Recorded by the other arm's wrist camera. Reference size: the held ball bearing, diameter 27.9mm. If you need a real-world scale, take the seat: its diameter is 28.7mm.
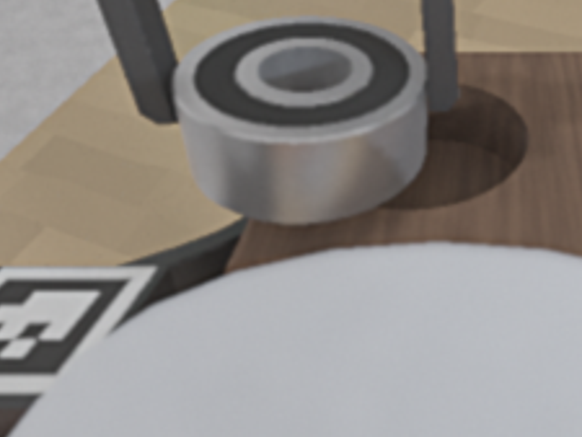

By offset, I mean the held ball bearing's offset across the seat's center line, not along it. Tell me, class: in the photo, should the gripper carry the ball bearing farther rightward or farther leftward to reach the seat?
It should carry it farther rightward.
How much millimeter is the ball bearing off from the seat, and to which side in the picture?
13.7 mm to the left
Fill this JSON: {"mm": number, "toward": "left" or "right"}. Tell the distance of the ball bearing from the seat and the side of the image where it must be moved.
{"mm": 13.7, "toward": "right"}
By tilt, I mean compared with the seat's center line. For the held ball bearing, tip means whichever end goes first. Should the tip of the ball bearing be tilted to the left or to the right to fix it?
The tip should be tilted to the right.
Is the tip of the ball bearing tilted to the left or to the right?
The tip is tilted to the left.
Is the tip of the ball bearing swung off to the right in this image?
No.
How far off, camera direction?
1.7 mm too close to the camera.
